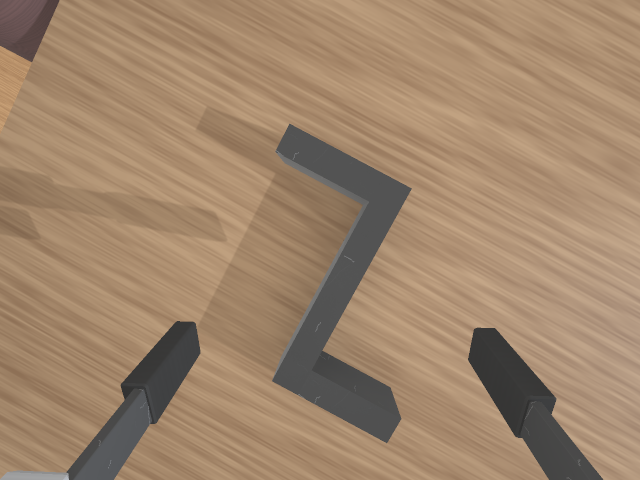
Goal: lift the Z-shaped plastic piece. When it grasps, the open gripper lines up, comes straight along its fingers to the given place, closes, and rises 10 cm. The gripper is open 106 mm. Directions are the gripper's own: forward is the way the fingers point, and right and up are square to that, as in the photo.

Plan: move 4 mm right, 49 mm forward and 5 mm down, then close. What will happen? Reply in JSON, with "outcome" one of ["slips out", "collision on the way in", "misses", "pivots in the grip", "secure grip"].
{"outcome": "secure grip"}

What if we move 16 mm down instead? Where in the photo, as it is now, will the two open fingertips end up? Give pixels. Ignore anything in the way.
(204, 368) and (463, 375)

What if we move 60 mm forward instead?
(243, 273) and (423, 275)

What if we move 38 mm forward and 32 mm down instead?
(236, 341) and (429, 346)

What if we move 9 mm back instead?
(188, 353) and (481, 361)
